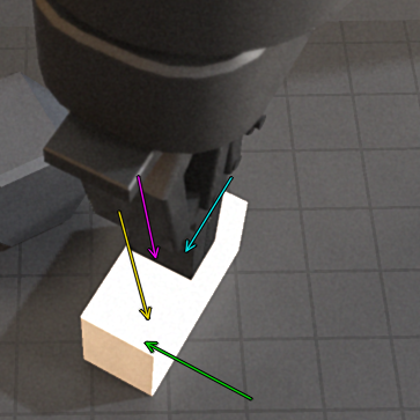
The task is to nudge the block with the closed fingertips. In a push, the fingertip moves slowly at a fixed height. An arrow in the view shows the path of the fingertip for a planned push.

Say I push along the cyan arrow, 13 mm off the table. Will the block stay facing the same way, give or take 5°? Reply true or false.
true
